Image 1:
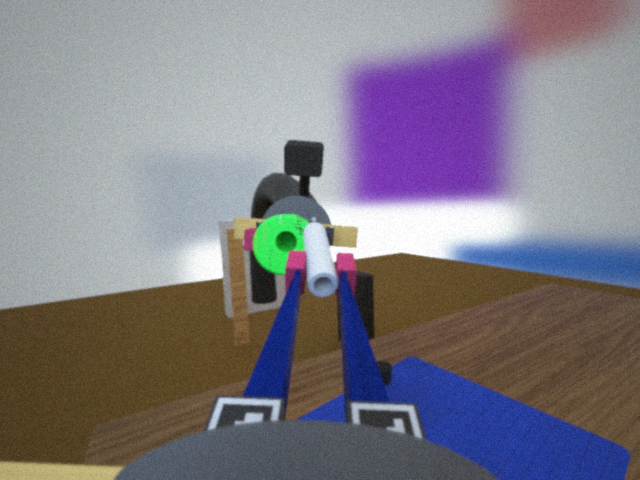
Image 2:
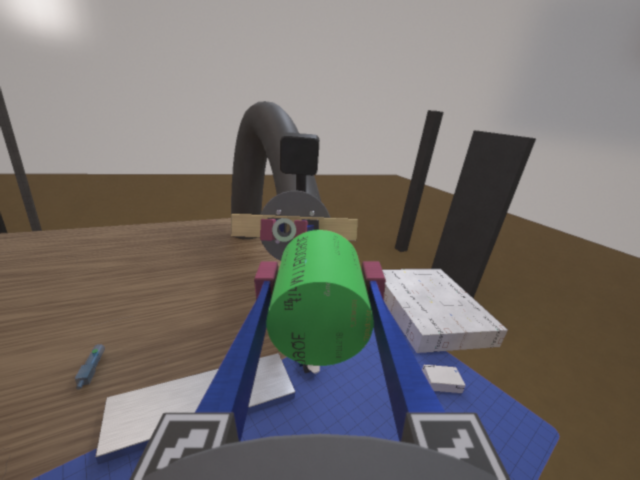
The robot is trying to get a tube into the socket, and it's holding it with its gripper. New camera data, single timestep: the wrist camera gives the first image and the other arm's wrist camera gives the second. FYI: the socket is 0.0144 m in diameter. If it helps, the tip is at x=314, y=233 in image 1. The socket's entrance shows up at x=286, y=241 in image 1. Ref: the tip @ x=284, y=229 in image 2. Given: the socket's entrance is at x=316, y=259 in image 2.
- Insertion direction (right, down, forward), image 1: [0.00, -0.10, 1.00]
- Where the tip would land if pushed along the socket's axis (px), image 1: x=315, y=230
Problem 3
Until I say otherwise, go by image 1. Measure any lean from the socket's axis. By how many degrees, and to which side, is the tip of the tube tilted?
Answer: 5.1° to the left
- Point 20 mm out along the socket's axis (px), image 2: x=316, y=243
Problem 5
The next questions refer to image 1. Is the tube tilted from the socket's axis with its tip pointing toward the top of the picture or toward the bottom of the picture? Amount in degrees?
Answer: 20.9 degrees up
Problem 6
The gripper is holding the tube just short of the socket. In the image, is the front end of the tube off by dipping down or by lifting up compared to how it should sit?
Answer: up
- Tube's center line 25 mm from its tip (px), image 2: x=284, y=228
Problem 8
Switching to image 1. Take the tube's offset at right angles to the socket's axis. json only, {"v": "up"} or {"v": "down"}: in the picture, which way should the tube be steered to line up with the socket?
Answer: {"v": "down"}
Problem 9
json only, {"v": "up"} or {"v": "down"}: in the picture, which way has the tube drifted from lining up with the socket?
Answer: {"v": "up"}
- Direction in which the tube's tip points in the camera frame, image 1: [-0.09, -0.45, 0.89]
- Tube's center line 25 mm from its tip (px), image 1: x=318, y=253
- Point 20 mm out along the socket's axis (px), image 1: x=282, y=245
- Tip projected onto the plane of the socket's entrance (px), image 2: x=280, y=244
